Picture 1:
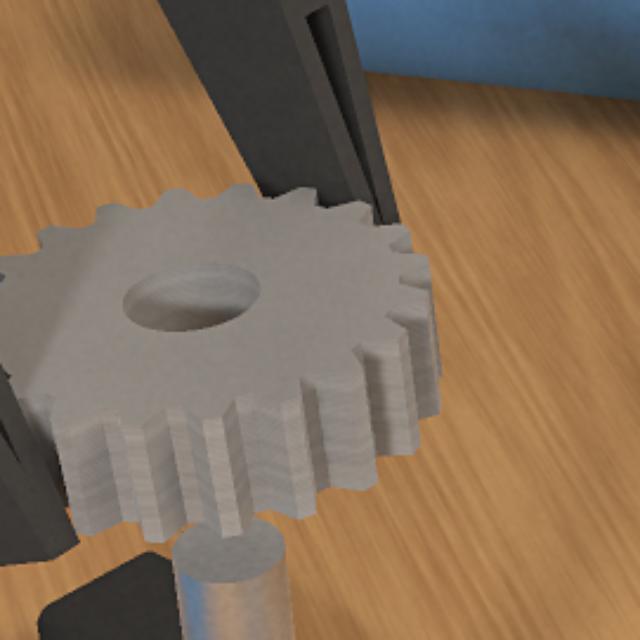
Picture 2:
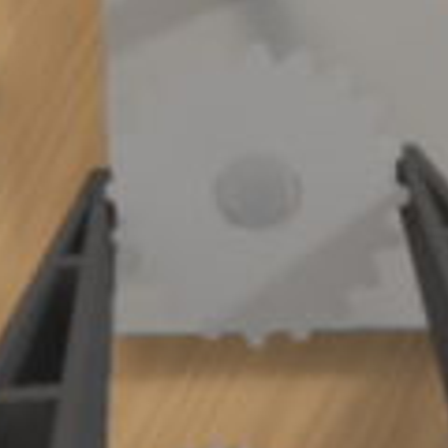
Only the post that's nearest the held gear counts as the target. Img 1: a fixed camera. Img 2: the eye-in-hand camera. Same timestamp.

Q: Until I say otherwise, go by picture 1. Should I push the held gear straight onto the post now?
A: No. Swing the held gear's back end 2.9° right and 3.0° towards the camera, pivoting on its leading end. Then slide it straight on.
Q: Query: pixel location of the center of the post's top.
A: (228, 548)
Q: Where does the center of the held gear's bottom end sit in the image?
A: (211, 408)
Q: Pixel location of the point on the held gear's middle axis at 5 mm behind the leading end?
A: (201, 350)
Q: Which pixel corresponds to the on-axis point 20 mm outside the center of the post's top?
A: (202, 326)
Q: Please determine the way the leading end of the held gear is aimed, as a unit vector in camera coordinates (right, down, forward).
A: [0.07, 0.79, 0.61]
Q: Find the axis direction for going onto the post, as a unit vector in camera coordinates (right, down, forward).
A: [0.01, 0.77, 0.64]
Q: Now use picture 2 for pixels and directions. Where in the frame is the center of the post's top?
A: (253, 187)
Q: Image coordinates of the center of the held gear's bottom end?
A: (255, 187)
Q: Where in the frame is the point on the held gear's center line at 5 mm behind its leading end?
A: (256, 190)
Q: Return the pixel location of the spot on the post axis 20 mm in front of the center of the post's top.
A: (256, 187)
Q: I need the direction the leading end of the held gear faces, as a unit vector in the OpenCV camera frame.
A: [0.03, 0.06, 1.00]
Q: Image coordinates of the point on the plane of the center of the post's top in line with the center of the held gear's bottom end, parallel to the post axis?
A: (253, 187)
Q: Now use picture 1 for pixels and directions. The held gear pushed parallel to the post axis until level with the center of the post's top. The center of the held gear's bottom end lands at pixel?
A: (228, 548)
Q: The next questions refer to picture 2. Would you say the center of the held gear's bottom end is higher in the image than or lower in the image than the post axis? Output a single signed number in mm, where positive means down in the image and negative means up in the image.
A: 0.0
